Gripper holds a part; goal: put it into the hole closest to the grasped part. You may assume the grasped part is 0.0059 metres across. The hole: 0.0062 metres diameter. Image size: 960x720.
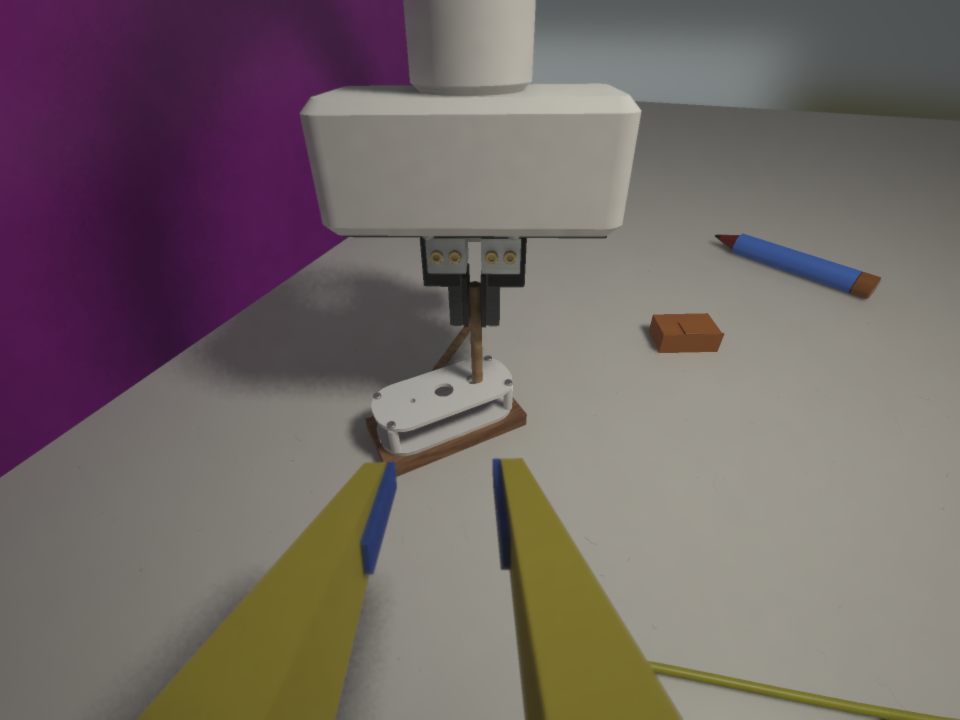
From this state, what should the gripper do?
Move the part 2 mm to the left. Then guide it straight in.

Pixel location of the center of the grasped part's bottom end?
[477, 379]

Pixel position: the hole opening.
[473, 379]

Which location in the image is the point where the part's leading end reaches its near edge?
[477, 383]

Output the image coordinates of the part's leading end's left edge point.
[472, 379]

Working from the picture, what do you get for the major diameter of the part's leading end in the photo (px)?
11 px

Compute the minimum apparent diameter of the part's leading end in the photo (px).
7 px

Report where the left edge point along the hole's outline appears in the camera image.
[467, 379]

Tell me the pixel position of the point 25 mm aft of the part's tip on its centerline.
[476, 343]

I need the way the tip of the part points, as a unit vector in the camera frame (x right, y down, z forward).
[0.02, 0.77, 0.63]

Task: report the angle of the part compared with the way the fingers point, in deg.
4°

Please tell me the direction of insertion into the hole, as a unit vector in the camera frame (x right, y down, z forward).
[0.01, 0.77, 0.63]

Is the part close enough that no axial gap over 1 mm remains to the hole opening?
yes

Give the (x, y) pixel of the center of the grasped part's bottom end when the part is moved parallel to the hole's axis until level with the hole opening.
[477, 379]

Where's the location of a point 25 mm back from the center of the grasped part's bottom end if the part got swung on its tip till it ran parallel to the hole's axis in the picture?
[476, 343]

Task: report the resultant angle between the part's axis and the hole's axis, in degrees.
0°
